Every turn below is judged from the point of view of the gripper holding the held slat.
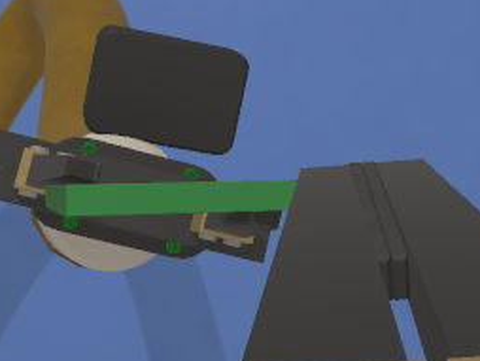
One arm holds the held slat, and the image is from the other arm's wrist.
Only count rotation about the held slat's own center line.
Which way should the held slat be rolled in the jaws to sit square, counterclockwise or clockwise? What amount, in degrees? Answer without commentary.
15 deg counterclockwise
